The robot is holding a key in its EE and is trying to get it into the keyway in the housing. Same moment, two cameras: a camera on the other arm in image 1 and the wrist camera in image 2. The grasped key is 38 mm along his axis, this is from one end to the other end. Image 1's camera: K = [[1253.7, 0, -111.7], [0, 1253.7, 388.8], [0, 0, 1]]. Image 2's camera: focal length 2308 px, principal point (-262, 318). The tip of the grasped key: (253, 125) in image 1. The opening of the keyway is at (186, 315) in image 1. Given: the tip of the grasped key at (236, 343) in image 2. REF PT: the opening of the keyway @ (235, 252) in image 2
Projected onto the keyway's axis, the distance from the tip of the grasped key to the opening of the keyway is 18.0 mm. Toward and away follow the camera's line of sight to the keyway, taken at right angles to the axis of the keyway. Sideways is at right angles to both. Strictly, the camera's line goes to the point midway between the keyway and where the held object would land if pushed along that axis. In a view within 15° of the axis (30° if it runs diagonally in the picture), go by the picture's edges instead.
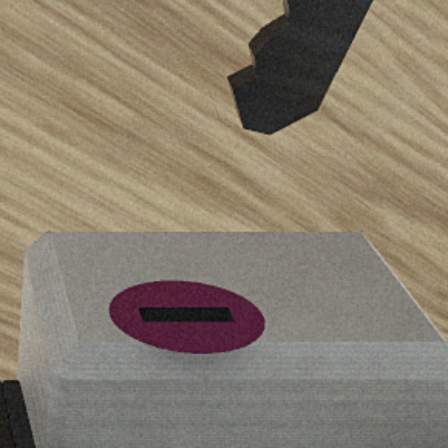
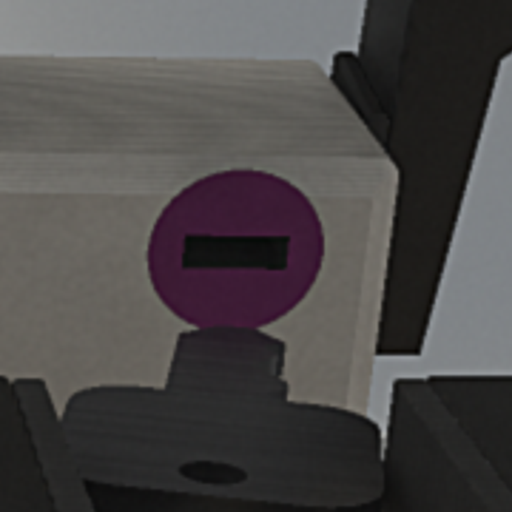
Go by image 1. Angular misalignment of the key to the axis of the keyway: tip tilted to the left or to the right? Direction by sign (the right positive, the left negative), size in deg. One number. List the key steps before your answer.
Tip at (253, 125)
10 mm back along its center line: (307, 12)
If it were straight, that would be at (273, 3)
The difference has a component of 35.0 px to the right
At about 13.2 px/mm, that's 35.0 / 13.2 = 2.7 mm
Its tail end leans asin(2.7 / 10) = 16° that way, so its tip points to the left
=> -16
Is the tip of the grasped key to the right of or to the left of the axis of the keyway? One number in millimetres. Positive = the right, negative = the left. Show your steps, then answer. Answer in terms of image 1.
Tip at (253, 125), keyway at (186, 315)
Gap along the axis ≈ 18.0 mm
Pushed straight in, it lands at (223, 316)
Its miss has a component of 36.8 px to the right
Scale that way ≈ 11.33 px/mm
Offset = 36.8 / 11.33 = 3.2 mm
=> 3.2
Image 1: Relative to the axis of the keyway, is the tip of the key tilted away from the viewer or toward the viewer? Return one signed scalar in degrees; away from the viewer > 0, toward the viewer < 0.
3
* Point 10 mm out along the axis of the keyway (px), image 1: (200, 213)
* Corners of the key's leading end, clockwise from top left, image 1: (237, 115), (263, 121), (270, 135), (243, 128)
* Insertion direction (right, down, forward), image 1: [0.00, 0.85, 0.52]
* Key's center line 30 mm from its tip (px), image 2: (213, 480)
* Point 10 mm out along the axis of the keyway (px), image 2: (260, 301)
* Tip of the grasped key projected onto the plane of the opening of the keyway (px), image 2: (193, 249)
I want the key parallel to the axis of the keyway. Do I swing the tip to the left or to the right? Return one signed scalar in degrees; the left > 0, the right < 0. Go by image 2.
9
